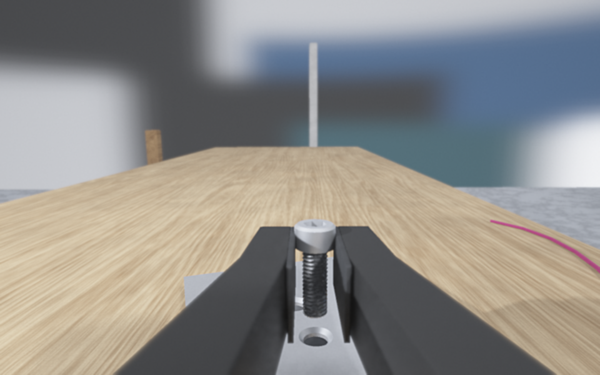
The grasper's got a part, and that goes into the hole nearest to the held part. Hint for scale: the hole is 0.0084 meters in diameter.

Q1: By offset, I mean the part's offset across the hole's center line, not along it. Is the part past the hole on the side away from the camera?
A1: No
